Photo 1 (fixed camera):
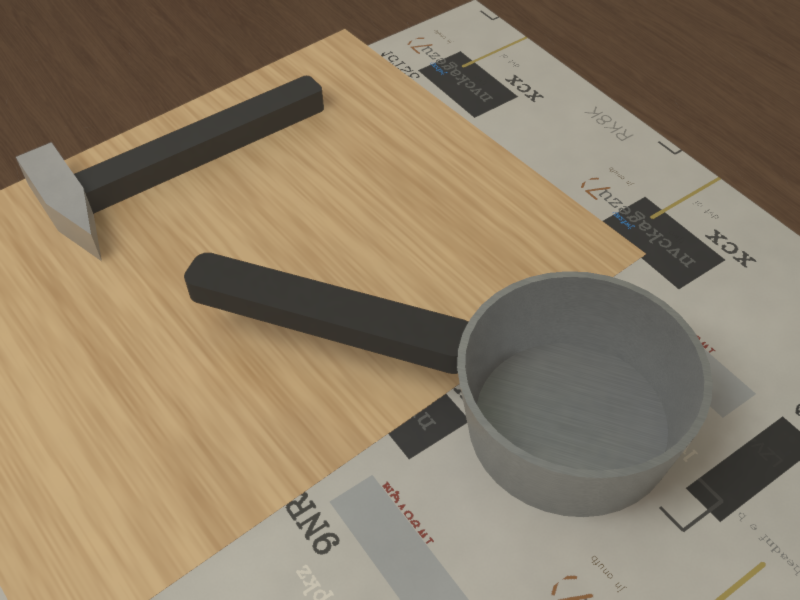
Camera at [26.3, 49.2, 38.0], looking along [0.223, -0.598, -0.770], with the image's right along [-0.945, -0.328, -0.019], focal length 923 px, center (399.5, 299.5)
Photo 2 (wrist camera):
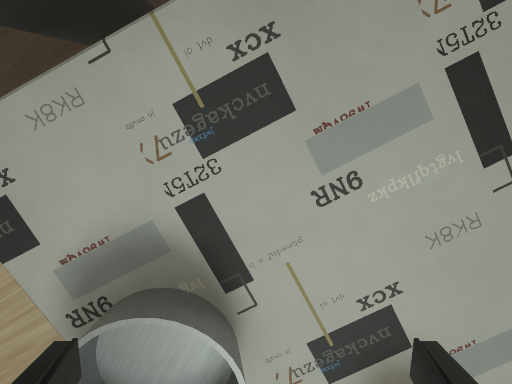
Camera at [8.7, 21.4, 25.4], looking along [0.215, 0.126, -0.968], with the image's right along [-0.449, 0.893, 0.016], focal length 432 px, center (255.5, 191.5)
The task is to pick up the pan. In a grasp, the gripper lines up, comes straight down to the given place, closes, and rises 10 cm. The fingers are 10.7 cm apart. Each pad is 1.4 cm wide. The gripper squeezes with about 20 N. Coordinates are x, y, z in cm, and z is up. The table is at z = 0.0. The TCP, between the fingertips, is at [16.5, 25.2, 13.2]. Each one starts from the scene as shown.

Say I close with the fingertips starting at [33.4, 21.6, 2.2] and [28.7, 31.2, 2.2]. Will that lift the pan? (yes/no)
yes

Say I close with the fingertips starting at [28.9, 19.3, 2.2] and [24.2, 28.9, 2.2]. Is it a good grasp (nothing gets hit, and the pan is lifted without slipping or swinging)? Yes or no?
No

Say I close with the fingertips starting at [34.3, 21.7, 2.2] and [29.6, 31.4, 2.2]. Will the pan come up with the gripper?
Yes.
